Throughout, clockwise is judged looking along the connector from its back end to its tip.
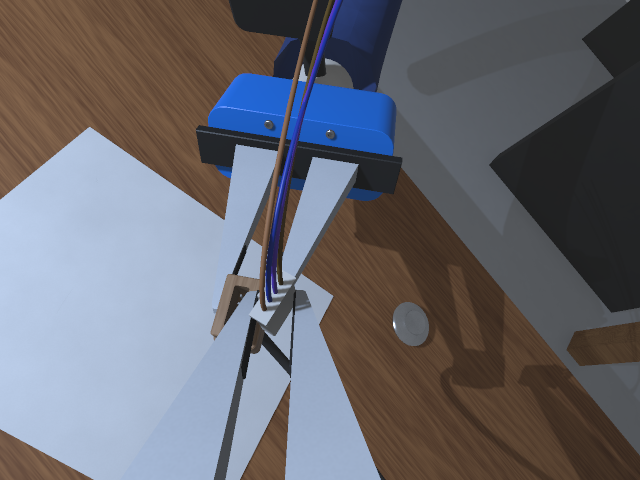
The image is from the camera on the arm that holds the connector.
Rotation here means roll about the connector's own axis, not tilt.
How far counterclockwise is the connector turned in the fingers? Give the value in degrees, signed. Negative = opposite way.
-32
